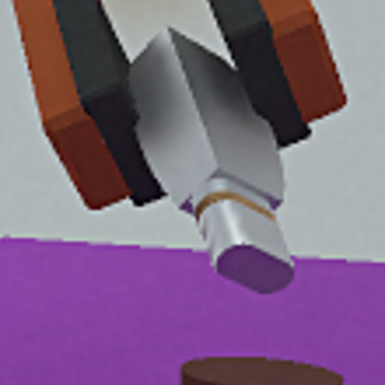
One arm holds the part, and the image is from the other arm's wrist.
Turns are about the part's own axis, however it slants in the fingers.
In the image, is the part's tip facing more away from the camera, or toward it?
Toward
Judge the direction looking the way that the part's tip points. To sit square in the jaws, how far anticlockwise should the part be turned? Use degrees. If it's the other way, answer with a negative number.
29.8
